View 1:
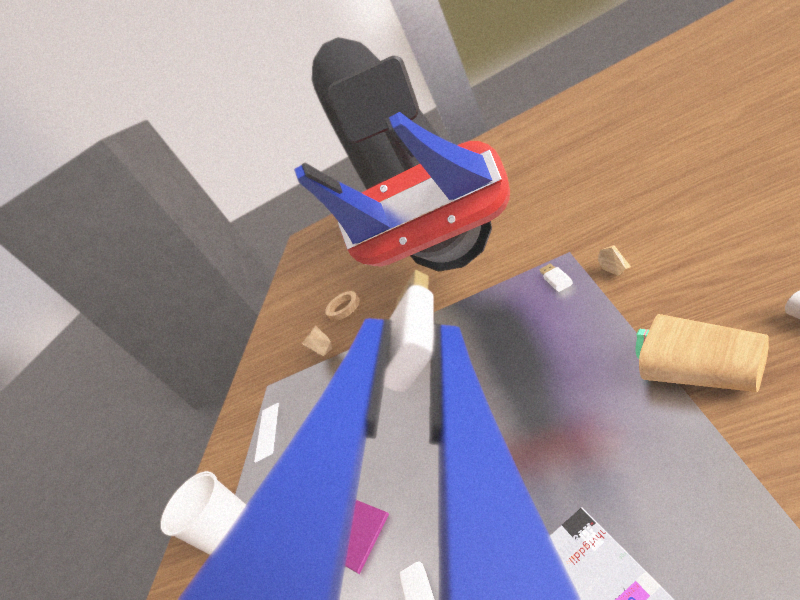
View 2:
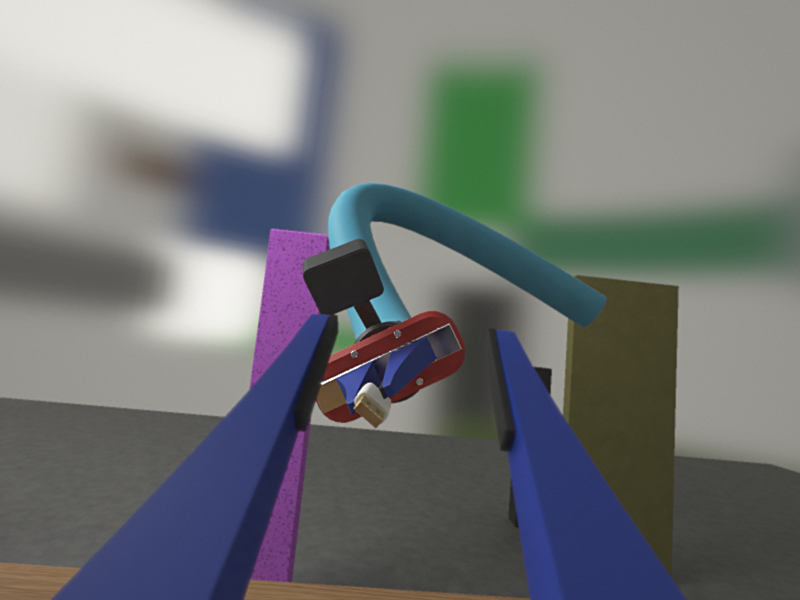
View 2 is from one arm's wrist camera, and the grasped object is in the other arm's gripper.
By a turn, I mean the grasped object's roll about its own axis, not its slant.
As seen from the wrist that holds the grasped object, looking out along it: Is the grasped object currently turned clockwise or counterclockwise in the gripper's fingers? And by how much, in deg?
24° clockwise
